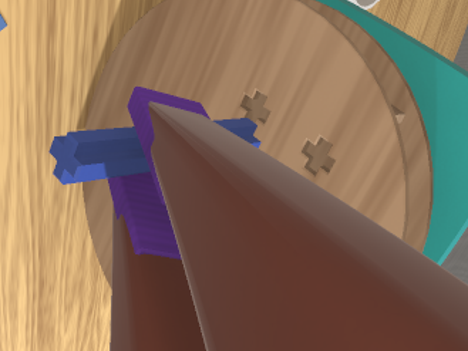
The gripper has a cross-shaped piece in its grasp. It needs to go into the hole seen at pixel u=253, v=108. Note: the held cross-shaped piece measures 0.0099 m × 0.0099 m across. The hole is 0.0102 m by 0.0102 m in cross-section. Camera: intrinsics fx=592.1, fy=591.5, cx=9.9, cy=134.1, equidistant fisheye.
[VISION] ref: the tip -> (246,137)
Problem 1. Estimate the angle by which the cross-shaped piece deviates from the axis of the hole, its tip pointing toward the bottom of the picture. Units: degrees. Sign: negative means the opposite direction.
0
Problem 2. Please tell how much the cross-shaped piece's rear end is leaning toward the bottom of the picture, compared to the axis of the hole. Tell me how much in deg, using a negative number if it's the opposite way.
0
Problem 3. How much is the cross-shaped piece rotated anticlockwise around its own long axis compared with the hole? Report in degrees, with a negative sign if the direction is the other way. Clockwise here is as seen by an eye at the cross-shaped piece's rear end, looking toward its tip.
0
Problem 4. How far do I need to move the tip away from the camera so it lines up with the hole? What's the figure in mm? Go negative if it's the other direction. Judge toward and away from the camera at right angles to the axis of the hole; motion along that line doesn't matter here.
+8
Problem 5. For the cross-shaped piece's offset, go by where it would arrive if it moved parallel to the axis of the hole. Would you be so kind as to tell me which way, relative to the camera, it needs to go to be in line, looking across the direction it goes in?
Away from the camera
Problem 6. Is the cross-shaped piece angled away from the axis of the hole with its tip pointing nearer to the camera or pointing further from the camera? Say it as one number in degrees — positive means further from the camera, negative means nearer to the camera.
0
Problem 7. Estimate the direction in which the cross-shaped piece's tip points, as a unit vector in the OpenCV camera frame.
[0.84, -0.06, 0.54]
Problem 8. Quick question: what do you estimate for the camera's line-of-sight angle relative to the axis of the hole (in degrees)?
34°
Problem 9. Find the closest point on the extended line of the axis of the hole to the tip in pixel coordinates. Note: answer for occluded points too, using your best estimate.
(219,110)
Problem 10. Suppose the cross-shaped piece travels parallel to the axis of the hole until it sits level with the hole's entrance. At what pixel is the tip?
(279,133)
